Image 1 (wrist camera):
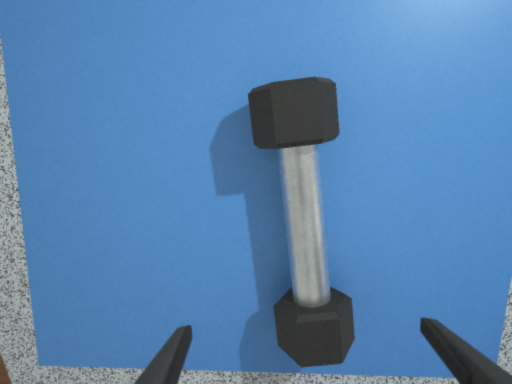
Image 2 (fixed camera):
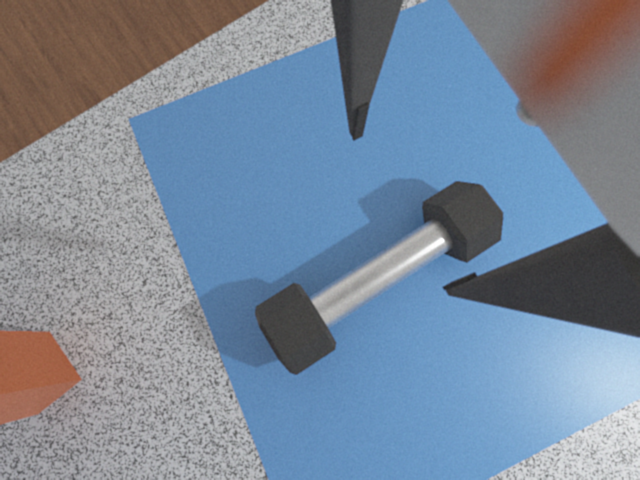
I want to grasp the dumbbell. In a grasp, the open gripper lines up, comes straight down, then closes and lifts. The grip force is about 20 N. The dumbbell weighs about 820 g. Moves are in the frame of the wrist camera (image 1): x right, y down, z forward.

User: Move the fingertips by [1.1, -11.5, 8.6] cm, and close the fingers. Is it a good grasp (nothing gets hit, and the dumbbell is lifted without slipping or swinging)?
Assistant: No

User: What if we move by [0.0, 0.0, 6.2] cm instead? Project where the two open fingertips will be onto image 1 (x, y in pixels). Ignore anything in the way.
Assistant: [214, 281] and [360, 276]

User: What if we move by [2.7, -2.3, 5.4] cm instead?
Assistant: [268, 238] and [422, 232]

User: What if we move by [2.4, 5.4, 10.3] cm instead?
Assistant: [261, 352] and [379, 349]

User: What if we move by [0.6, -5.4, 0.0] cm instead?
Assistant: [210, 163] and [438, 152]

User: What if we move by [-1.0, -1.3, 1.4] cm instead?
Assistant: [171, 280] and [373, 273]
